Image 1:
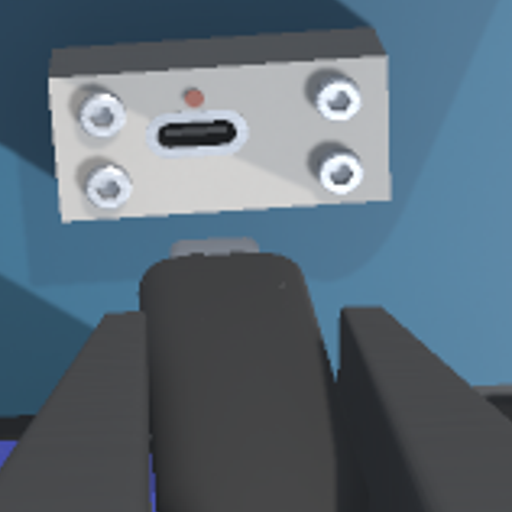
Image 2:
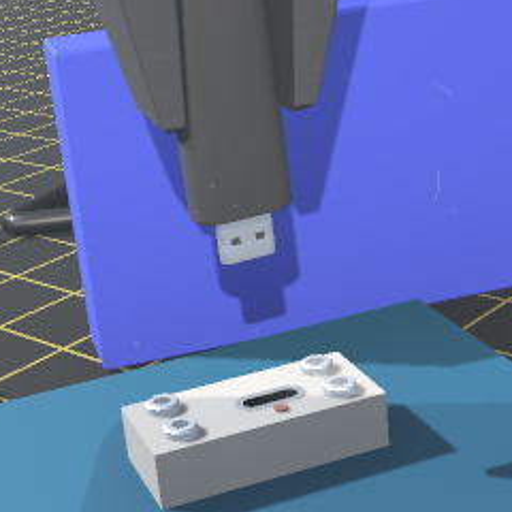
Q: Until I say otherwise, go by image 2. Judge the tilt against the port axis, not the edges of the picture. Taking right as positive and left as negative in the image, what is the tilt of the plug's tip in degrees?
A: 2°
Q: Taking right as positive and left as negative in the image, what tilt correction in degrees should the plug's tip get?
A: -2°
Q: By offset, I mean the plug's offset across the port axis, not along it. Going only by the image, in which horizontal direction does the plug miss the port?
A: Leftward
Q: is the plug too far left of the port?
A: yes
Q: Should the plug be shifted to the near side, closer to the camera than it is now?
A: Yes
